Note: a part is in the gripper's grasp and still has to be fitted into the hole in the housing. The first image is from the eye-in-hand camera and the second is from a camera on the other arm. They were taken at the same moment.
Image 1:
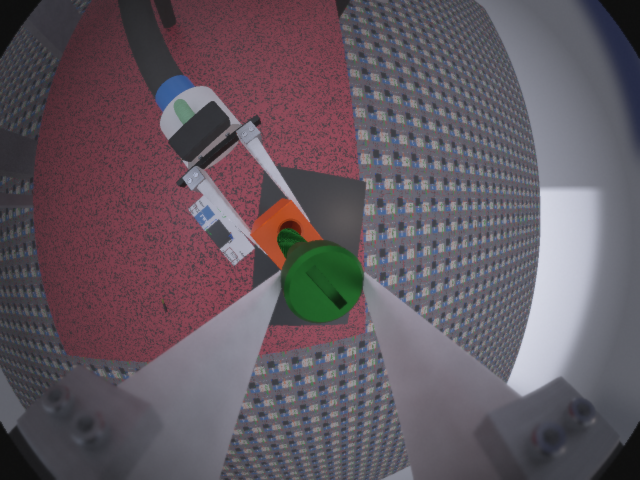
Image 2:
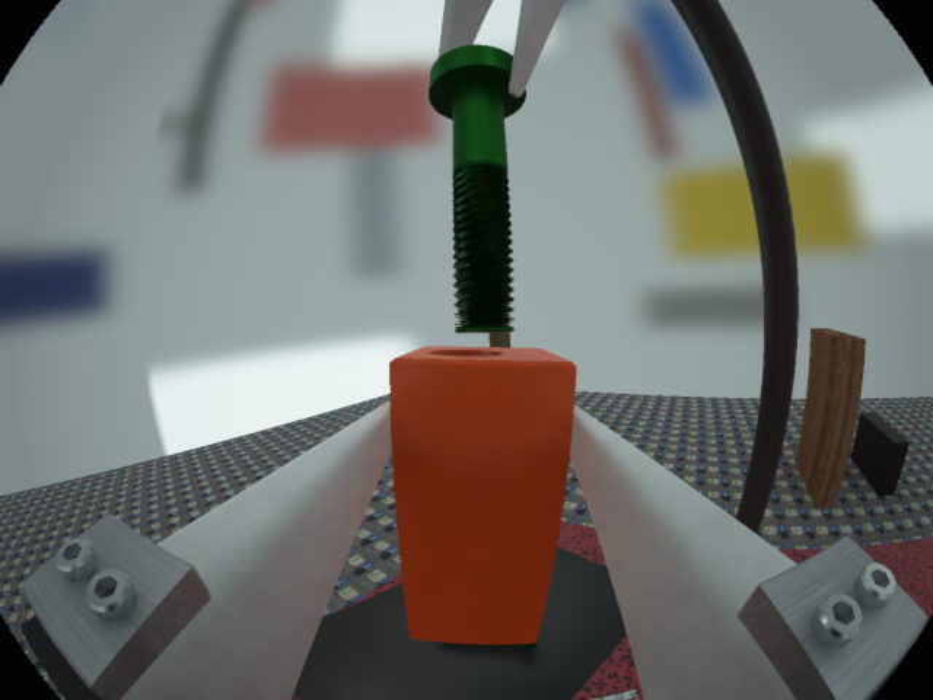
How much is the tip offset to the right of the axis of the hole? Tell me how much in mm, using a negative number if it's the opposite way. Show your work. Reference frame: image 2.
Tip at (484,332), hole at (465,352)
Gap along the axis ≈ 6.5 mm
Pushed straight in, it lands at (484,352)
Its miss has a component of 18.3 px to the right
Scale that way ≈ 3.14 px/mm
Offset = 18.3 / 3.14 = 5.8 mm
=> +5.8
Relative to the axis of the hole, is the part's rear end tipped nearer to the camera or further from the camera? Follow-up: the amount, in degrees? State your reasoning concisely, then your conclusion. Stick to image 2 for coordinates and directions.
Tip at (484,332)
50 mm back along its center line: (481,187)
If it were straight, that would be at (486,184)
The difference has a component of 2.8 px further from the camera
At about 1.14 px/mm, that's 2.8 / 1.14 = 2.5 mm
Its rear end leans asin(2.5 / 50) = 3° that way, so its tip points nearer to the camera
=> 3° further
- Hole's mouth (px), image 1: (290,231)
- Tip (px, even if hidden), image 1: (287,238)
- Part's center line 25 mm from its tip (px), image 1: (292,245)
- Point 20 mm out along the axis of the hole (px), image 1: (293,235)
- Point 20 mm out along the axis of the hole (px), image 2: (466,289)
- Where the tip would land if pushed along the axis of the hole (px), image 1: (286,237)
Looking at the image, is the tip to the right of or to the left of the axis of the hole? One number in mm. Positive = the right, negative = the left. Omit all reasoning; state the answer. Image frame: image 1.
-3.5
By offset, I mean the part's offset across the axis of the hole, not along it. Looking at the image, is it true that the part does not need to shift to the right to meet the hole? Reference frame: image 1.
No
